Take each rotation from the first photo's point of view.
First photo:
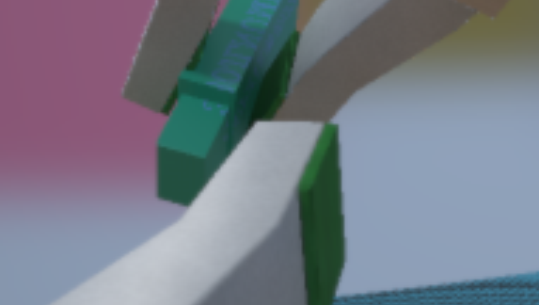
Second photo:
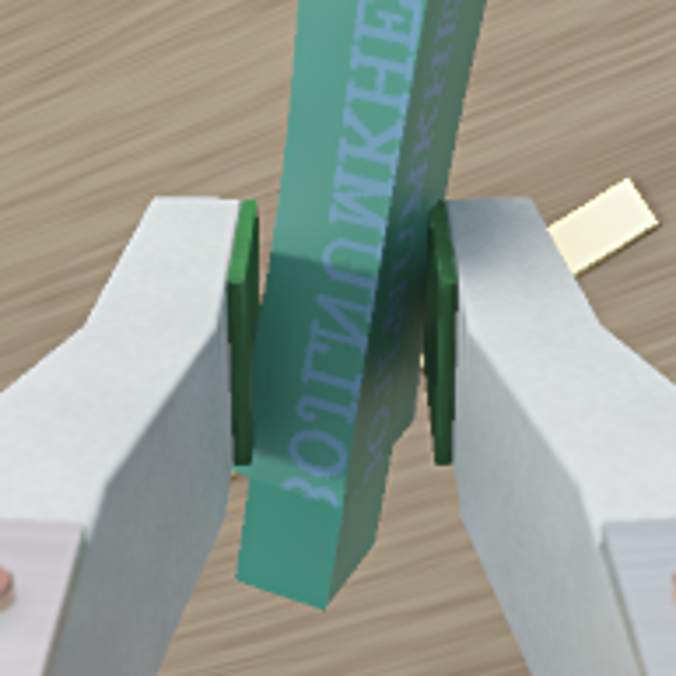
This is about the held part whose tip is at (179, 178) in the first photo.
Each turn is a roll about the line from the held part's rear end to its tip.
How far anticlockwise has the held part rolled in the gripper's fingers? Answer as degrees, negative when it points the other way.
20
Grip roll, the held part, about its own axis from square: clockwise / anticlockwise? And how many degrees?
anticlockwise, 20°
